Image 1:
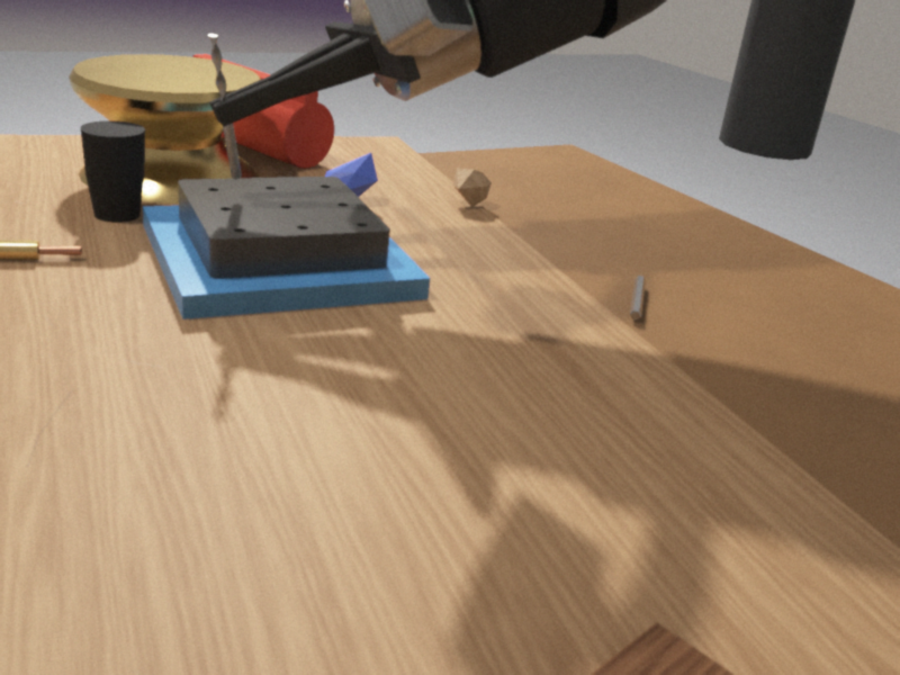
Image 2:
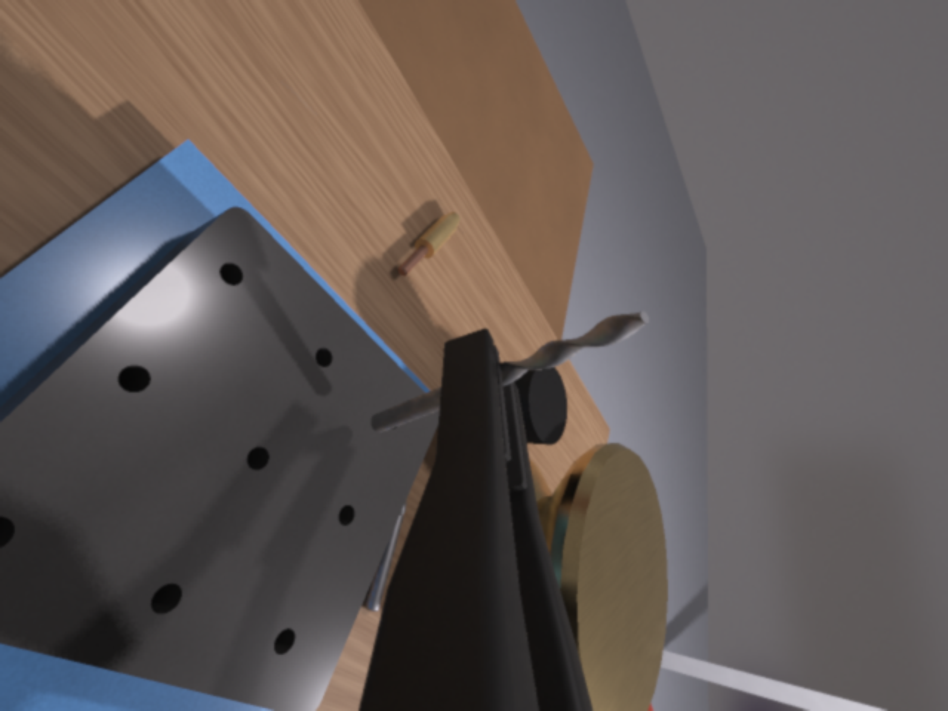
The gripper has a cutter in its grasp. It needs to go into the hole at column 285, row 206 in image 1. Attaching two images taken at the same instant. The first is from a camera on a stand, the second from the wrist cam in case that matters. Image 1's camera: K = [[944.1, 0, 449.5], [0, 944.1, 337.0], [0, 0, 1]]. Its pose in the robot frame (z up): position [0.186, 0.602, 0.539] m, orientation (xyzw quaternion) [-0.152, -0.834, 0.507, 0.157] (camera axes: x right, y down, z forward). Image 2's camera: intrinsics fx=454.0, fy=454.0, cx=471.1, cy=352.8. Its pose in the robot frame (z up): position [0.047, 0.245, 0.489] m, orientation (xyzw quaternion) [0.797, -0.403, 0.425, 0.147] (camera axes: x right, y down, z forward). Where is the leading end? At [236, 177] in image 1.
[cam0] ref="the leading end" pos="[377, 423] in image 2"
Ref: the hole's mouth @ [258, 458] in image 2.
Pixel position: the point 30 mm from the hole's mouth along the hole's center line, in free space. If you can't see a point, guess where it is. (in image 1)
[288, 142]
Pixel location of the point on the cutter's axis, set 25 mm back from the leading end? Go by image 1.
[228, 127]
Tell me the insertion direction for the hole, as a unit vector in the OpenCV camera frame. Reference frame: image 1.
[-0.11, 0.89, 0.44]
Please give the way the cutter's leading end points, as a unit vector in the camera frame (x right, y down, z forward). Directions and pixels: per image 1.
[0.01, 0.79, 0.62]
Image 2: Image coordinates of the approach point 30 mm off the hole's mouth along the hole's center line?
[349, 463]
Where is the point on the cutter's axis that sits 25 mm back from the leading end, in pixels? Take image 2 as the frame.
[454, 393]
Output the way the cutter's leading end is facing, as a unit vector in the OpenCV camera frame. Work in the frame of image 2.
[-0.76, 0.34, 0.55]
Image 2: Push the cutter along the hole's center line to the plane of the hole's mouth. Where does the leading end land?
[352, 424]
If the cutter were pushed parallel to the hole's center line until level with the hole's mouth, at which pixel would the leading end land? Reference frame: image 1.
[236, 196]
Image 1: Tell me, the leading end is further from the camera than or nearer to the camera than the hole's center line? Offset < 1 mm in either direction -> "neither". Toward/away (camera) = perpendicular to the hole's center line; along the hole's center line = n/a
further
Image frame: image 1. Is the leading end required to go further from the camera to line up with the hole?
no
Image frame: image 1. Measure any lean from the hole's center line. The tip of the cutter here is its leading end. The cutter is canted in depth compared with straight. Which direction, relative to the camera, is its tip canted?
Away from the camera
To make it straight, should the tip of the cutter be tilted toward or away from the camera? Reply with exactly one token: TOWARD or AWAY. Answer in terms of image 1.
TOWARD
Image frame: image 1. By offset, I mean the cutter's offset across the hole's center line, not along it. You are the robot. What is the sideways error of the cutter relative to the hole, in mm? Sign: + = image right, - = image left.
-22 mm
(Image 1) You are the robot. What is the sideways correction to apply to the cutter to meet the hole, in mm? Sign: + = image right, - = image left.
+22 mm
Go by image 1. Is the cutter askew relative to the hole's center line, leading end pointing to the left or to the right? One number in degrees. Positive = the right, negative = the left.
9
